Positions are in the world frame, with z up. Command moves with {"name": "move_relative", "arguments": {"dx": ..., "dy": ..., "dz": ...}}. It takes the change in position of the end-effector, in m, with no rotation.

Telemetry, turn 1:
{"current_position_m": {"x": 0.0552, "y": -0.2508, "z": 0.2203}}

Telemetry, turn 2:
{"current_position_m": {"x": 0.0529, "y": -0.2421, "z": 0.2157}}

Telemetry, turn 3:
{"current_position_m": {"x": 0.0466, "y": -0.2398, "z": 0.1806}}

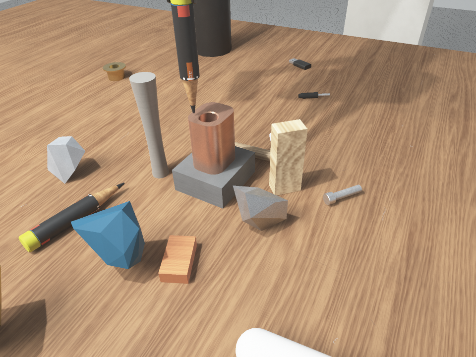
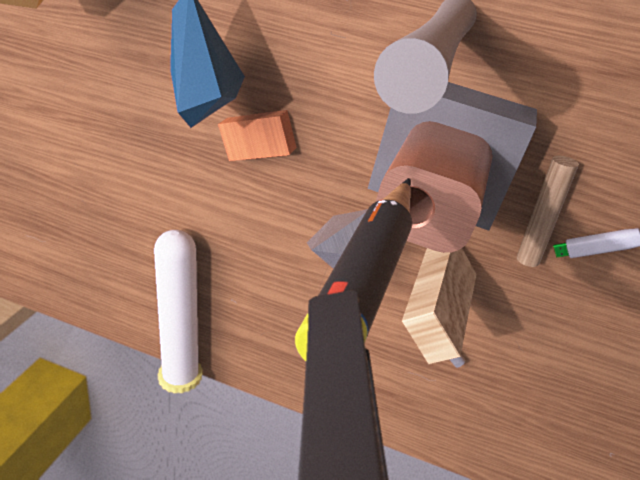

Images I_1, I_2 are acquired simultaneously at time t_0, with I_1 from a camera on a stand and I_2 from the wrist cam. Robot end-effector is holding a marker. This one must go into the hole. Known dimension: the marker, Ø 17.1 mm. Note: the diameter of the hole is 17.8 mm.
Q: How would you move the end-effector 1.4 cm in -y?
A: {"name": "move_relative", "arguments": {"dx": 0.0000, "dy": -0.0140, "dz": 0.0000}}

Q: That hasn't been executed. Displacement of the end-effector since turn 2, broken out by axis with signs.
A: {"x": -0.0063, "y": 0.0023, "z": -0.0351}
